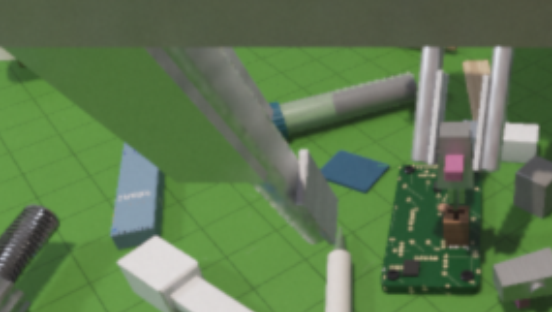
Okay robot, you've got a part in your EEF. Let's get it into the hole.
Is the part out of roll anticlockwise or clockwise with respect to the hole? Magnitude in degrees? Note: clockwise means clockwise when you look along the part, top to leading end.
Can't tell exactly from this view: somewhere between 8 degrees clockwise and 33 degrees anticlockwise. I'd look again from closer, or from another side.
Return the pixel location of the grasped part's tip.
(456,204)
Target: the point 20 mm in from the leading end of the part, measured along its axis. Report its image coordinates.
(455,168)
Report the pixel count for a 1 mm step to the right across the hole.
2.2
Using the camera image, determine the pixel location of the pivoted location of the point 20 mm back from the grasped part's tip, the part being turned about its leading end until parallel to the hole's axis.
(455,168)
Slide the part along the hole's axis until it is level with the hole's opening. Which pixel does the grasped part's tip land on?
(456,214)
